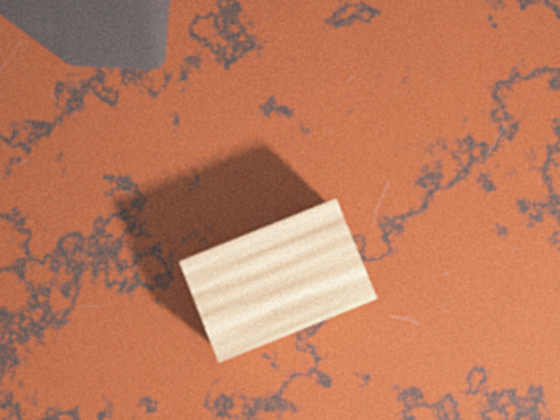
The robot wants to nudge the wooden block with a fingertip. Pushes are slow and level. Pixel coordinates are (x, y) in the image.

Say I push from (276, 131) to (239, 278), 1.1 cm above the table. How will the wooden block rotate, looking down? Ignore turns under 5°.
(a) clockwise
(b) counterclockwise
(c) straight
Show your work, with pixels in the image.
In the image, it goes mostly down.
The center of mass is at (279, 280).
The push's line passes left of the center of mass.
Pushing down, left of the center of mass, turns it counterclockwise.
Answer: b
